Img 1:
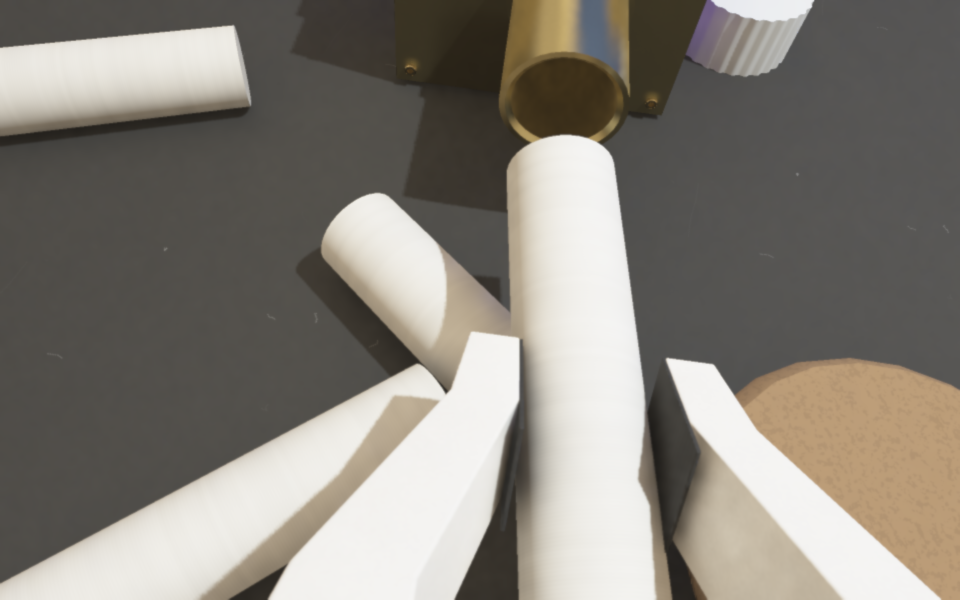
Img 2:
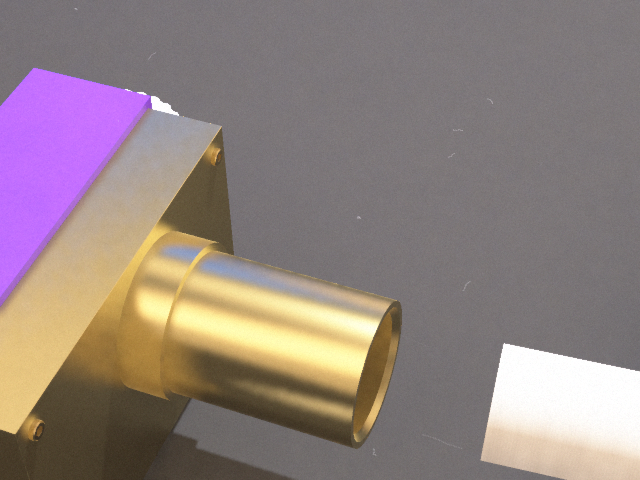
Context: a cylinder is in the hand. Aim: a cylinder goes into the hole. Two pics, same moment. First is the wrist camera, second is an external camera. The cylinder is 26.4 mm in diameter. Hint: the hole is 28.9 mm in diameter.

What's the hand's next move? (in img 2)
Swing the cylinder's tail end 4° toward the bottom of the picture and 6° to the near side, pivoting on its tip. Shift the cylinder 1.3 mm toward the bottom of the picture and 1.8 mm to the far side. Then push it straight in.
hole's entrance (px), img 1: (563, 106)
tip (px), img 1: (560, 173)
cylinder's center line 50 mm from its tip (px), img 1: (574, 355)
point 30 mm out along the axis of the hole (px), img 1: (558, 188)
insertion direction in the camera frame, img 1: [0.11, -0.83, 0.54]
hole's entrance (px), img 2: (377, 374)
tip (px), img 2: (492, 401)
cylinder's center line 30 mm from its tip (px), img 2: (628, 431)
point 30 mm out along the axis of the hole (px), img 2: (504, 411)
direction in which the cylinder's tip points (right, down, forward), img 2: [-0.97, -0.19, 0.16]
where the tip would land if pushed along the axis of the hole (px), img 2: (377, 368)
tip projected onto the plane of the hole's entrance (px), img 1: (564, 100)
